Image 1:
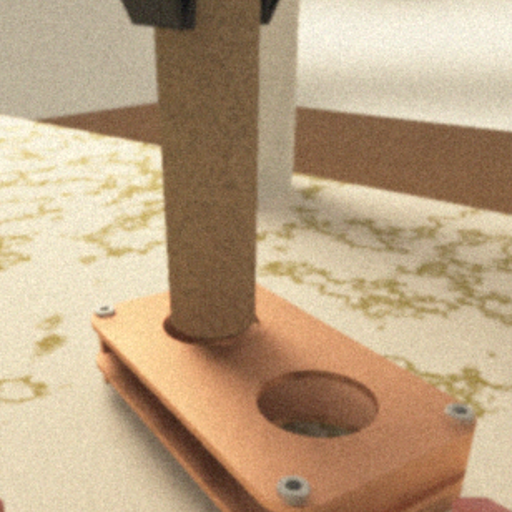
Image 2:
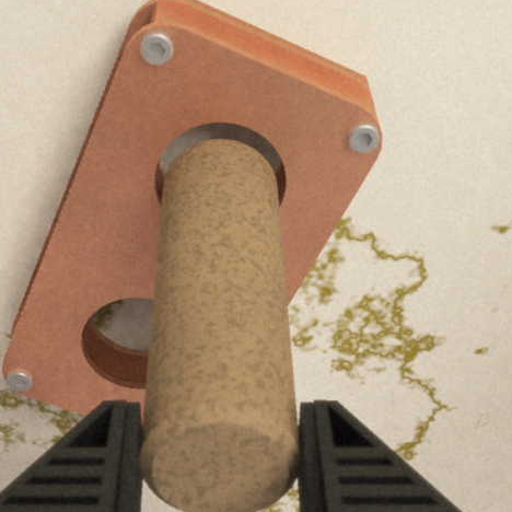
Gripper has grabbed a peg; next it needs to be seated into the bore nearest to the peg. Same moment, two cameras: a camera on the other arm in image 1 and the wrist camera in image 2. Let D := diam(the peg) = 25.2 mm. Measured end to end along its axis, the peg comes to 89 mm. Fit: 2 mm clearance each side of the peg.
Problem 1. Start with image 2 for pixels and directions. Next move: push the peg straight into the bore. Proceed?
Yes. It's lined up and straight, so guide it straight in.
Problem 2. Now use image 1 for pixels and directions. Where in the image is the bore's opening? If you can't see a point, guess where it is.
[211, 323]
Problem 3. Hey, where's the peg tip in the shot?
[213, 323]
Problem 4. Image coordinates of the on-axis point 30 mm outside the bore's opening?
[208, 225]
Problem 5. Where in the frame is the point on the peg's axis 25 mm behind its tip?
[211, 242]
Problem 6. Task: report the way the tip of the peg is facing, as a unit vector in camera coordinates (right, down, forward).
[0.01, 0.87, 0.48]
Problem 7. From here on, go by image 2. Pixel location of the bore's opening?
[220, 183]
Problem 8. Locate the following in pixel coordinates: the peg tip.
[220, 187]
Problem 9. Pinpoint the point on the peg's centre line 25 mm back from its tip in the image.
[220, 248]
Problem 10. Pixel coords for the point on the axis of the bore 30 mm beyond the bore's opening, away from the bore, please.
[220, 258]
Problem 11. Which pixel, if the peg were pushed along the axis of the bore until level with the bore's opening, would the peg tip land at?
[220, 186]
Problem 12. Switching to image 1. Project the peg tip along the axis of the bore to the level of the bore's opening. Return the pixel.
[213, 323]
